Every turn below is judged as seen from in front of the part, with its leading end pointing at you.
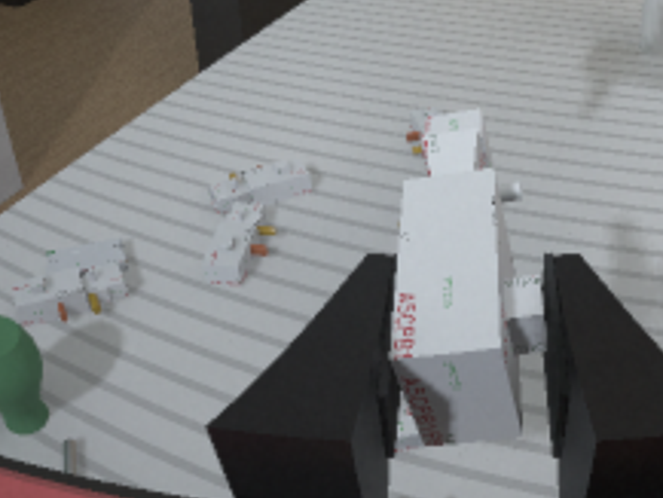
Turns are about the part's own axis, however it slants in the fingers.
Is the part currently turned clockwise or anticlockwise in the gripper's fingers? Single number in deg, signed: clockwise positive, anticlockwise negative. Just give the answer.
+10
